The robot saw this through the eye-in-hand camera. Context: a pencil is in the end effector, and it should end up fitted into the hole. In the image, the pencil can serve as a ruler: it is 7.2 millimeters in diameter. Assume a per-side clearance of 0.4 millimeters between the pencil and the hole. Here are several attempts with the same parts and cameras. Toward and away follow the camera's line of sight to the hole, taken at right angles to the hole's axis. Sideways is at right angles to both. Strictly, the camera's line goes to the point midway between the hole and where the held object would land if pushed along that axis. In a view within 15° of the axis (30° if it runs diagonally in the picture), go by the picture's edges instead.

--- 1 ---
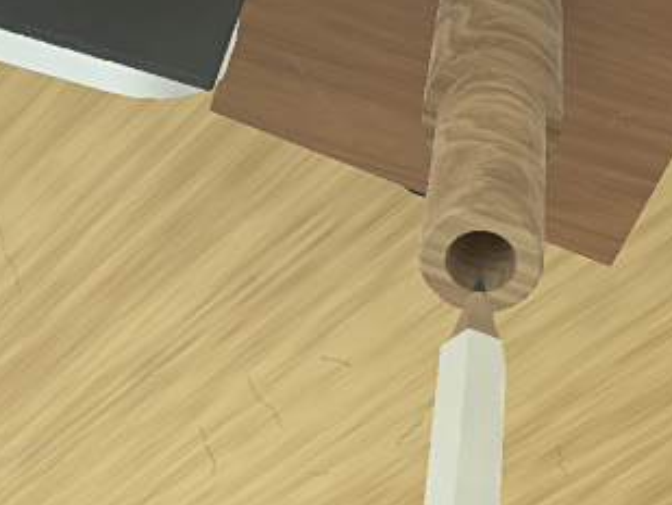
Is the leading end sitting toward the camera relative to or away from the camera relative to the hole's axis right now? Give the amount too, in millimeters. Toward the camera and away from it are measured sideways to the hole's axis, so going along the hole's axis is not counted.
0.0 mm
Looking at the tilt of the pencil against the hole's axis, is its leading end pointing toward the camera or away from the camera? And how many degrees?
0.0°
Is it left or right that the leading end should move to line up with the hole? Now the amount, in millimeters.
0.0 mm
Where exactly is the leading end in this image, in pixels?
(479, 281)
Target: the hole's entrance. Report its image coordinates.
(481, 262)

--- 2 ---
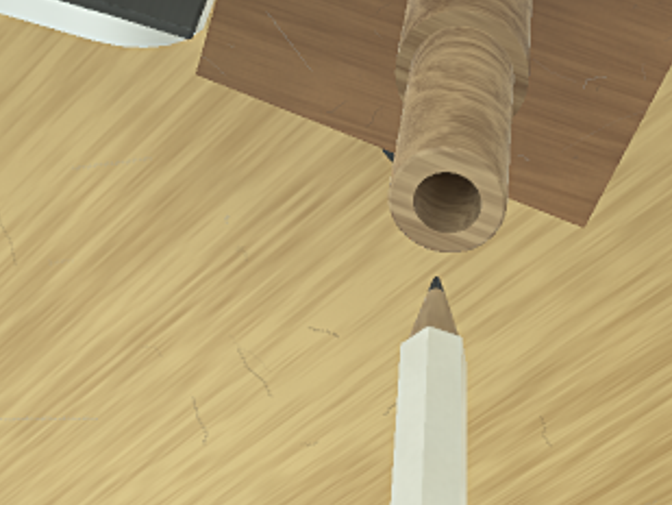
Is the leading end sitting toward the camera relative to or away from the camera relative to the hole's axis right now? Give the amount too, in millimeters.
0.1 mm away
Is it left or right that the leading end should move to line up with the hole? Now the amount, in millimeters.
0.2 mm right
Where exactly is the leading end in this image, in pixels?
(436, 279)
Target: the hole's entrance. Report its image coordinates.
(447, 203)

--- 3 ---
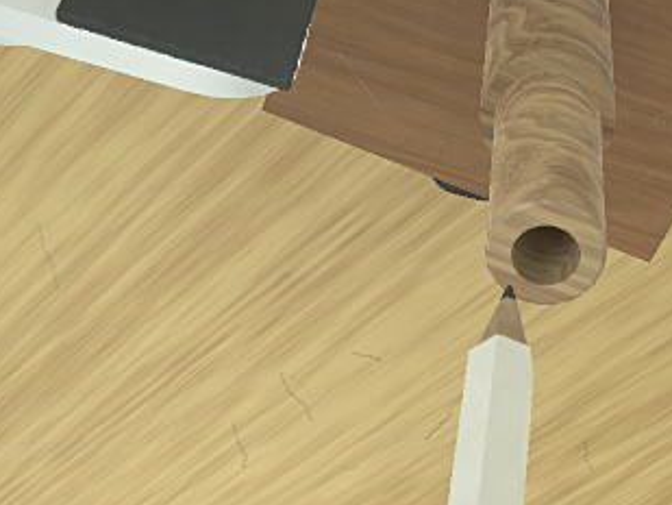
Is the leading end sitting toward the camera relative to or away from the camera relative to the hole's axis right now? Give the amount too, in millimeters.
1.8 mm toward
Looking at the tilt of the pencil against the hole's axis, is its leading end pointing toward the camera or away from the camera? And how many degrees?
0.4° away
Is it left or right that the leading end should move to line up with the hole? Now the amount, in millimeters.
3.9 mm right
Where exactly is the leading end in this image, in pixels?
(509, 288)
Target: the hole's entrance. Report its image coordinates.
(545, 255)

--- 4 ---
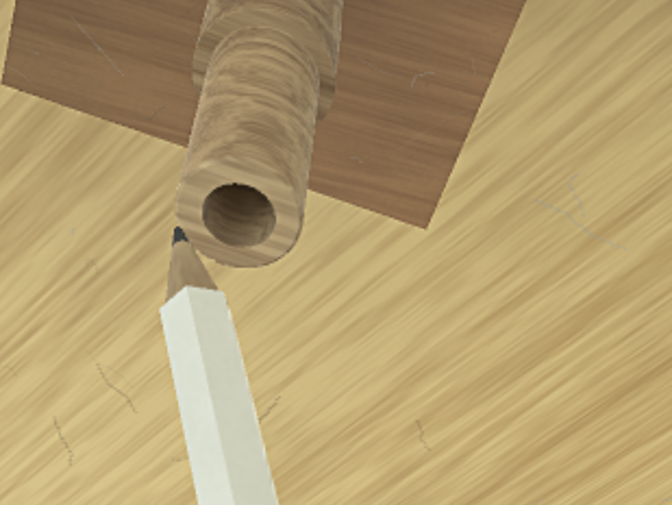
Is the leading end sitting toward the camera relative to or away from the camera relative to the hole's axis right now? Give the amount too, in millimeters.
2.9 mm toward
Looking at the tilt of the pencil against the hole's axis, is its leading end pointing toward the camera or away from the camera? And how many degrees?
0.6° toward
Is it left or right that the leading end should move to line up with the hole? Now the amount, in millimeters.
5.8 mm right
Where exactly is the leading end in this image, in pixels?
(177, 229)
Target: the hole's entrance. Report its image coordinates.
(238, 216)

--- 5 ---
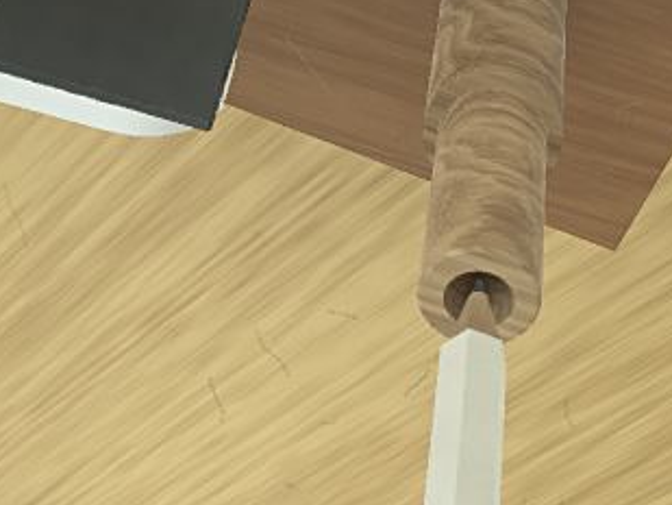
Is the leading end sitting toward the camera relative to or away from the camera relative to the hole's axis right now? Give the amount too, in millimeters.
3.9 mm toward
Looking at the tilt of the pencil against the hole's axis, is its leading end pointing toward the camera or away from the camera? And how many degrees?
4.7° away
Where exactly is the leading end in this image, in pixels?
(479, 281)
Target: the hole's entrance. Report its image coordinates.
(478, 300)

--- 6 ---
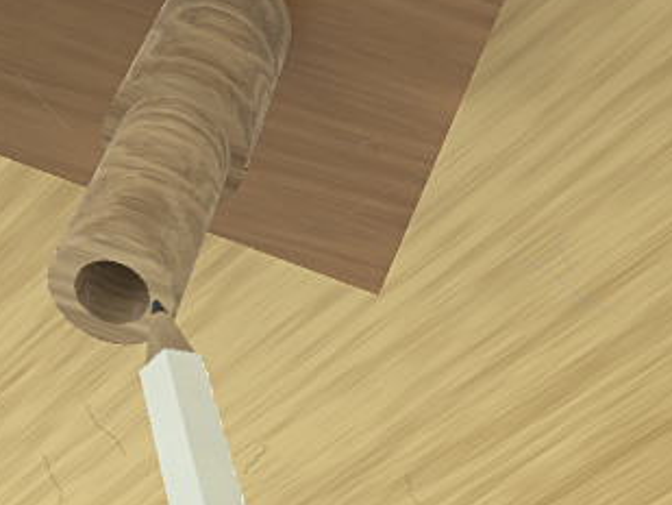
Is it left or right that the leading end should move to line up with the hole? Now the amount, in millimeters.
4.5 mm left
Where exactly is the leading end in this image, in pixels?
(156, 302)
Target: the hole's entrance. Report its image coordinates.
(112, 292)

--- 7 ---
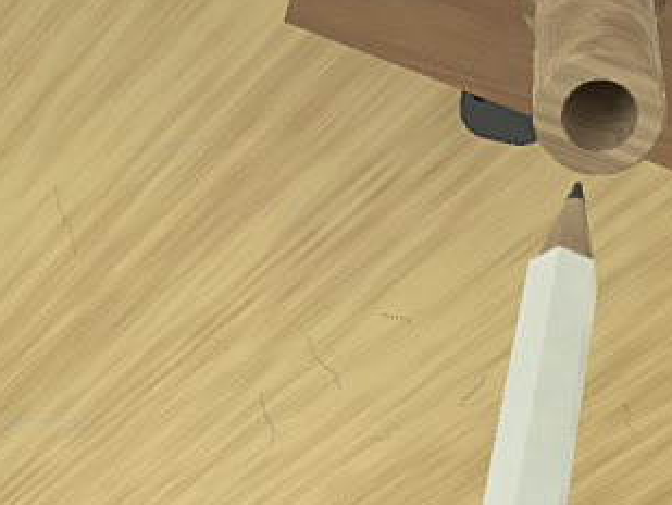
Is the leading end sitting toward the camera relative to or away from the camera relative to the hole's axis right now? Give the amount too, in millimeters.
3.0 mm away
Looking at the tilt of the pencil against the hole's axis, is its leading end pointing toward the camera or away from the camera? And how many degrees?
9.0° toward
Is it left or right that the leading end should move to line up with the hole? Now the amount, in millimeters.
2.4 mm right
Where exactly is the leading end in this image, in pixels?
(578, 184)
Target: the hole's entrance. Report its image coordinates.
(599, 116)
